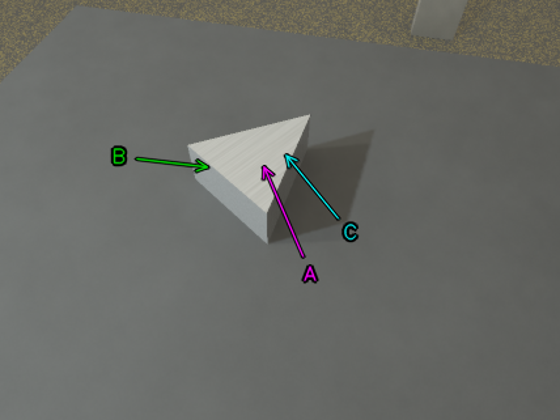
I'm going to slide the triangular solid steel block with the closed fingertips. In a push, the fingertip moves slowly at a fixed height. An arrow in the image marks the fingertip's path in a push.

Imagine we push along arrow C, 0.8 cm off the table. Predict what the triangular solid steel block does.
It slides, and turns counterclockwise by about 30° (seen from above).

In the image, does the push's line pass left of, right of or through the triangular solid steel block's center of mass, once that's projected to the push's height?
Right of it

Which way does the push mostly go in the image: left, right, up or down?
up

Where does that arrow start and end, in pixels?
From [338, 218] to [286, 155]
